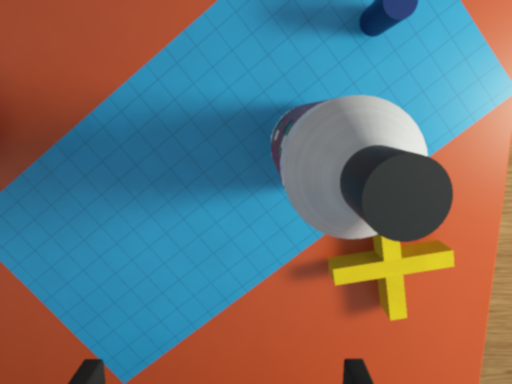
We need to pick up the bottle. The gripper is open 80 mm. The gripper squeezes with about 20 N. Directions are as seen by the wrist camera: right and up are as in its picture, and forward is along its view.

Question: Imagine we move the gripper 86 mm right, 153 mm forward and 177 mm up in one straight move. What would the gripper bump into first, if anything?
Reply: The bottle
